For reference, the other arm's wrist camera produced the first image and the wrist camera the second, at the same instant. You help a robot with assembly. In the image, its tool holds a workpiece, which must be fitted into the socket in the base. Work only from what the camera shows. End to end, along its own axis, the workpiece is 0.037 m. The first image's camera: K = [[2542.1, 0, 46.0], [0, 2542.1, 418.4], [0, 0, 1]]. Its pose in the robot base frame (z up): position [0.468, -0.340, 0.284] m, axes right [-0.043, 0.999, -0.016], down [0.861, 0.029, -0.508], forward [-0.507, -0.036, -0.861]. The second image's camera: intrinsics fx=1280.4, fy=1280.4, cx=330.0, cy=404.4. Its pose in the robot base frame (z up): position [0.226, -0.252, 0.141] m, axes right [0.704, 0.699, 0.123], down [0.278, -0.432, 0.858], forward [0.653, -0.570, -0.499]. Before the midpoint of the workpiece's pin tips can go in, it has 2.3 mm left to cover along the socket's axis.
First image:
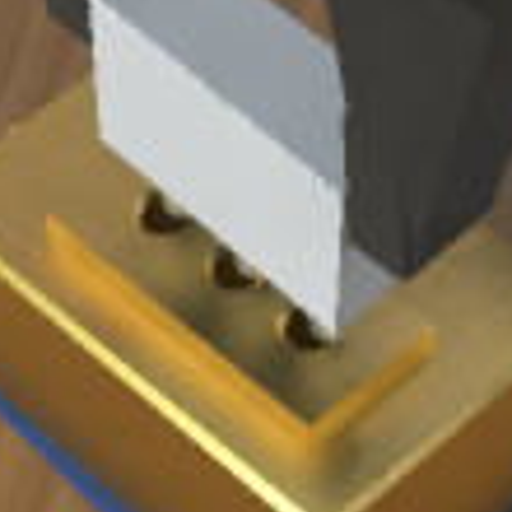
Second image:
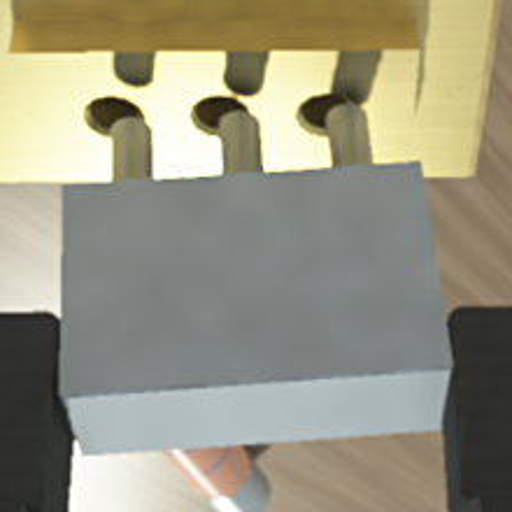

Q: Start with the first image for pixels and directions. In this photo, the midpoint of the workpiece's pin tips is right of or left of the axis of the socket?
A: Right
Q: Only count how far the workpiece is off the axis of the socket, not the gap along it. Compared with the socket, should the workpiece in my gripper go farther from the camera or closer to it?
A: It should go farther from the camera.
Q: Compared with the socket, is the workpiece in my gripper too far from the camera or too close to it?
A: It's too close to the camera.
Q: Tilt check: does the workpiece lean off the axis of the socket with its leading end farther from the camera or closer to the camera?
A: Farther
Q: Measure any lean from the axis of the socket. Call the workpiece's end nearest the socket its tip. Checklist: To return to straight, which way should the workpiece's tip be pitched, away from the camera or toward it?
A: The tip should be pitched 4.3° toward the camera.
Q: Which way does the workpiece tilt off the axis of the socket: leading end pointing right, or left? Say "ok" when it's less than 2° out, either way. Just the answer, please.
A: ok
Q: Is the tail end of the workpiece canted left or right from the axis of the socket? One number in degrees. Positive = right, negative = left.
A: +1.3
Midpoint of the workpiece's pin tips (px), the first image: (255,260)
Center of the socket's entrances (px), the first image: (235,267)
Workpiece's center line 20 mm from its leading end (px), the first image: (256,156)
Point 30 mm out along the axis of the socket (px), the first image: (228,92)
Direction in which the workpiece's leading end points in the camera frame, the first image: [0.06, 0.51, 0.86]
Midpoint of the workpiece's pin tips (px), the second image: (239,124)
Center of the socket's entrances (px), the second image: (220,116)
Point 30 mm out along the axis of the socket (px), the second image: (213,338)
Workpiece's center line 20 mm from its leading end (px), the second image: (250,273)
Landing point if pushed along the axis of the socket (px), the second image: (240,109)
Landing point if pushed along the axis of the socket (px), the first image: (256,272)
